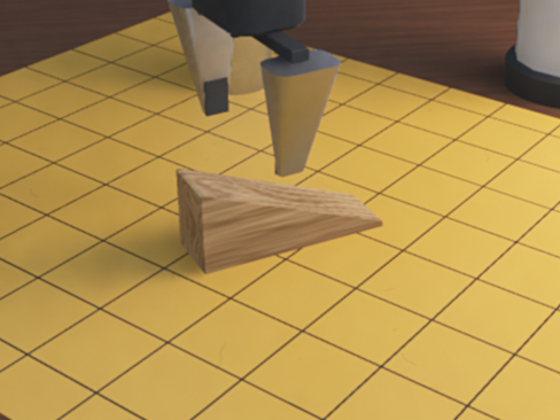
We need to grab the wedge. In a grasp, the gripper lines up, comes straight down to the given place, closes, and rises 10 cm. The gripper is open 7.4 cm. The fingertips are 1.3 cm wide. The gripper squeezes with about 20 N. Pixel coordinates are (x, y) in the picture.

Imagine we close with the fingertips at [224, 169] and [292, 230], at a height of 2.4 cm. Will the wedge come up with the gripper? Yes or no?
Yes
